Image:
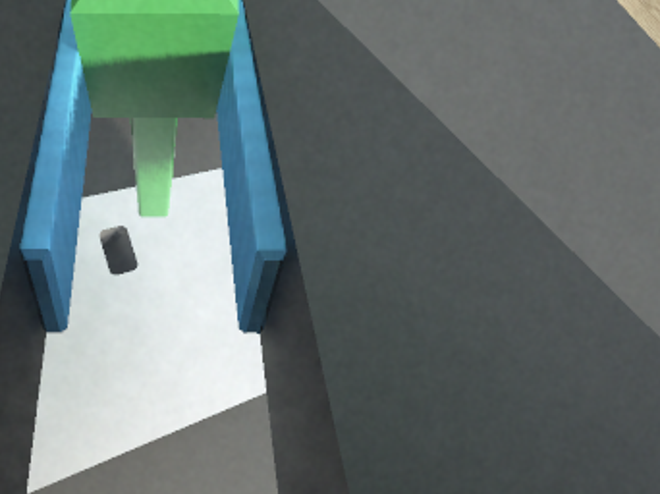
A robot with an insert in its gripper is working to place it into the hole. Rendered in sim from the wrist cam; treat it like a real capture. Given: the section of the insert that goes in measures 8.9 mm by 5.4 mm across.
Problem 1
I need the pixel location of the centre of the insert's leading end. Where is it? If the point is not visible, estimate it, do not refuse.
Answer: (153, 193)

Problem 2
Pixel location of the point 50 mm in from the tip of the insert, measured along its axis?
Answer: (154, 54)

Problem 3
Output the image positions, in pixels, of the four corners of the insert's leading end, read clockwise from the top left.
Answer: (141, 172), (165, 172), (166, 215), (141, 215)

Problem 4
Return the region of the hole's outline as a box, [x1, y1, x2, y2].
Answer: [97, 224, 139, 276]

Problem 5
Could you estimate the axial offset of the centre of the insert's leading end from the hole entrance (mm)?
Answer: 28 mm

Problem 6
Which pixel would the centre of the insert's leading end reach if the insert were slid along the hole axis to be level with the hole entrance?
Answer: (112, 238)

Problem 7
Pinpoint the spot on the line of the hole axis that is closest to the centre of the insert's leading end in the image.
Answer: (160, 206)

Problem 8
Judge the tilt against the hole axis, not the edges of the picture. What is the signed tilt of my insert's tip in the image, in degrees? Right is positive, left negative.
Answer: 19°

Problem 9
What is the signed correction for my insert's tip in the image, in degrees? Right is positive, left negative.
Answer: -19°

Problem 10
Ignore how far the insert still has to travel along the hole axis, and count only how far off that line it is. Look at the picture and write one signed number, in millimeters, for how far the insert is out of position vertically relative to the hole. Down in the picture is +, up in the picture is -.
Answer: -2 mm

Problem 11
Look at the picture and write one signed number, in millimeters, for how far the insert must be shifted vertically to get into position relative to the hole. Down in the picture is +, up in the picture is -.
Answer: +2 mm

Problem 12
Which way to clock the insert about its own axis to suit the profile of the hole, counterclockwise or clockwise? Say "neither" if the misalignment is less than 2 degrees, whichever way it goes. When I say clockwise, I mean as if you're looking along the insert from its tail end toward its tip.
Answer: Counterclockwise

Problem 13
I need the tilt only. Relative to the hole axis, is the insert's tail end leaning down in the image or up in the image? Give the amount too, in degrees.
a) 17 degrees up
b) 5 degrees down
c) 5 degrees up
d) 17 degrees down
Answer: b

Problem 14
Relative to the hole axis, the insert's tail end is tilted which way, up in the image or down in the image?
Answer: Down
